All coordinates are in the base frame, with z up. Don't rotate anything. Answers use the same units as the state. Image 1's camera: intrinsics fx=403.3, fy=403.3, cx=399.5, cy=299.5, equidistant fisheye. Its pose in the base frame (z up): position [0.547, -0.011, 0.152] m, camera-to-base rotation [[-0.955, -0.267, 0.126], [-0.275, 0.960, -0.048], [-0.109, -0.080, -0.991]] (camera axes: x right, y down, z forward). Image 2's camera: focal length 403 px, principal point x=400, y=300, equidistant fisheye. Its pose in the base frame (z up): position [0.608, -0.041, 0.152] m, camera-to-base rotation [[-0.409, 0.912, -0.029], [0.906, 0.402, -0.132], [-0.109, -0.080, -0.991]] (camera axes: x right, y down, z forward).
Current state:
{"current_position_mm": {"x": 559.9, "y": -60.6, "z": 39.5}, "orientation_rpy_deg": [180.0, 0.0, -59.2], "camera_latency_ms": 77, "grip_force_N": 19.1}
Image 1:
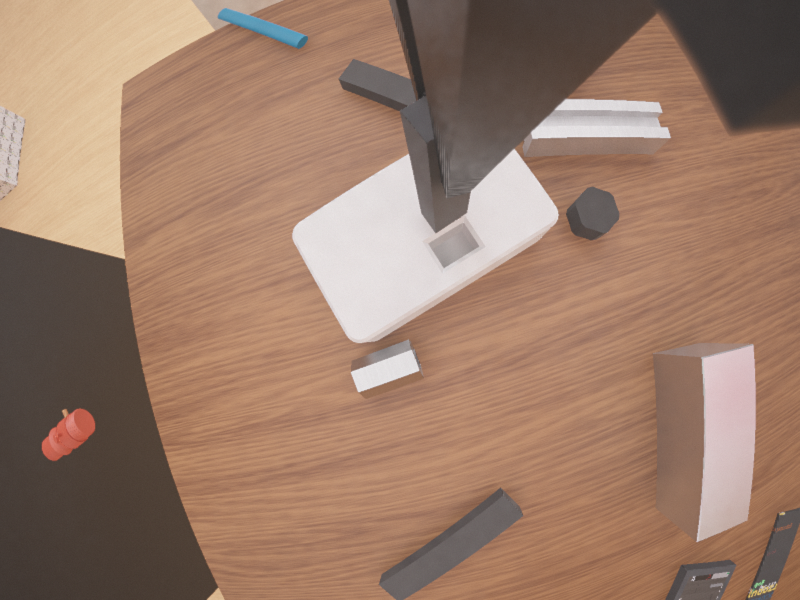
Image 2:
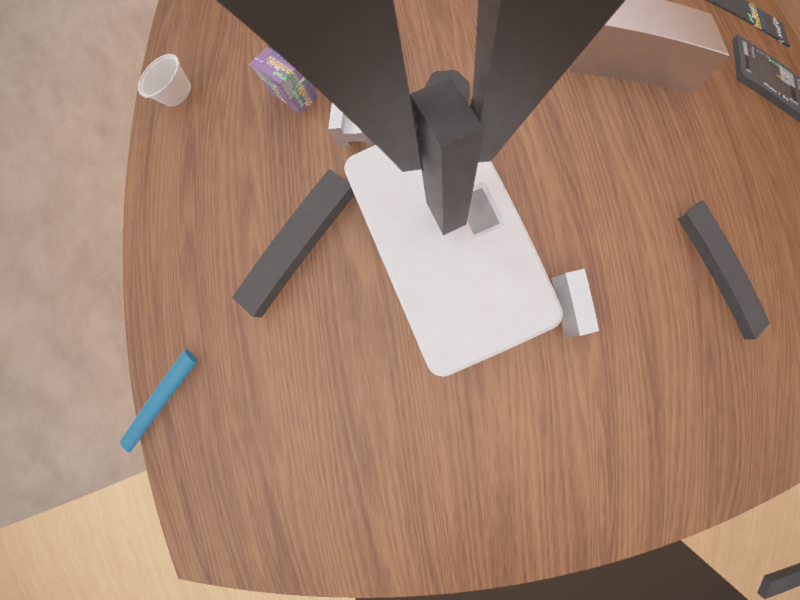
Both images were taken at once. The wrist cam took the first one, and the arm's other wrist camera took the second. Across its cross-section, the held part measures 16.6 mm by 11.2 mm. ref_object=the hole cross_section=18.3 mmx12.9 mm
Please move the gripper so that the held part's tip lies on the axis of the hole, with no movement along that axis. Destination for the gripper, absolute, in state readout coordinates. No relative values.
{"x": 552.4, "y": -48.5, "z": 39.5}

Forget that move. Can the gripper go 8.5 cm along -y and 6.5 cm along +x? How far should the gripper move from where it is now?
{"x": 65.0, "y": -85.0, "z": 0.0}
